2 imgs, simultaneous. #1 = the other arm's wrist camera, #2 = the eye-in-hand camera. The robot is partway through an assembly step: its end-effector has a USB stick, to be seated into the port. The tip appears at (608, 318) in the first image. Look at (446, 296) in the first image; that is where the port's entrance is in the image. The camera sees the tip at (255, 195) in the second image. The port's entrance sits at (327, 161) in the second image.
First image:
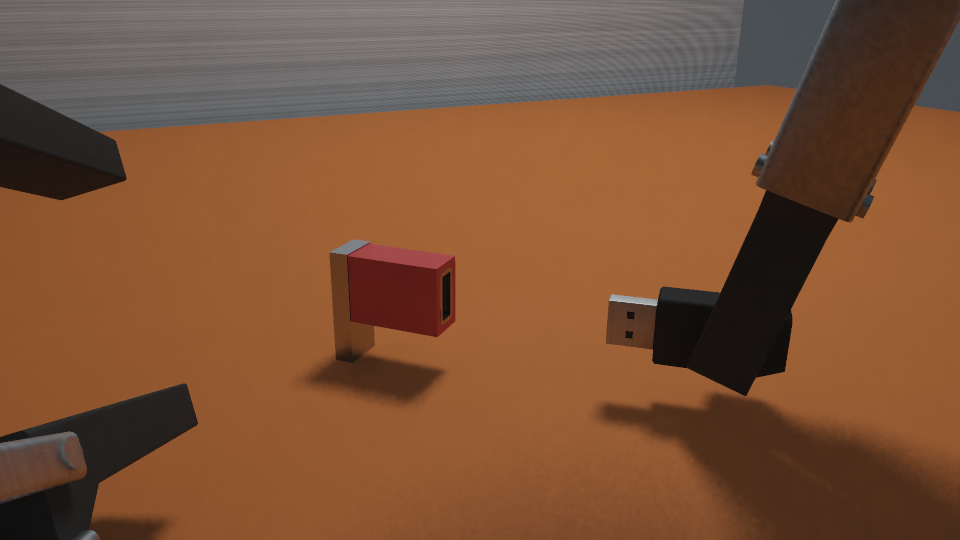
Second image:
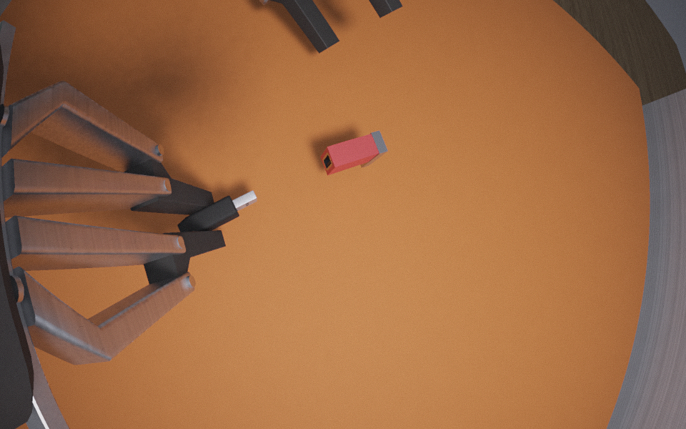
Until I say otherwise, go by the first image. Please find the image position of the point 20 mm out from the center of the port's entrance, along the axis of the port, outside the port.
(516, 307)
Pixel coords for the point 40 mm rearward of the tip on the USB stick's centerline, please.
(774, 338)
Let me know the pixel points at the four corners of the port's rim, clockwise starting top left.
(442, 277), (450, 270), (450, 314), (442, 321)
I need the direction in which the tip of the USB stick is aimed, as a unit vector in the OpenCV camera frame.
[-0.96, -0.10, 0.26]
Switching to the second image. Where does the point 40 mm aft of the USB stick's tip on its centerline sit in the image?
(188, 230)
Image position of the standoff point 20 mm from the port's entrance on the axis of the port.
(293, 173)
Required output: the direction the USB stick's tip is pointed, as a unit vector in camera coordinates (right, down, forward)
[0.85, -0.44, 0.27]
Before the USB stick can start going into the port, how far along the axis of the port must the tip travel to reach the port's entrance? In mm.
43.1 mm
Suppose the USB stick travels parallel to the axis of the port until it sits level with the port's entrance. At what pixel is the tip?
(329, 169)
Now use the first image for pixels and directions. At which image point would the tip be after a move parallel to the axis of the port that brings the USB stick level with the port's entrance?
(453, 294)
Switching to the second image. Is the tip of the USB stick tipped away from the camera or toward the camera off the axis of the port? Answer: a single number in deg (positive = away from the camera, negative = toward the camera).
+1
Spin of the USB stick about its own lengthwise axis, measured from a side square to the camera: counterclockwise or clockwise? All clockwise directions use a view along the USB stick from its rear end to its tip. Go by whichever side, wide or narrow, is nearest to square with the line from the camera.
Counterclockwise
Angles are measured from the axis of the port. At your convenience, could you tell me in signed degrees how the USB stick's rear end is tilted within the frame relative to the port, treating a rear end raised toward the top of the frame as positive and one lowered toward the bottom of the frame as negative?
-6°
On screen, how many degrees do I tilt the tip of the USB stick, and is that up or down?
6°, down
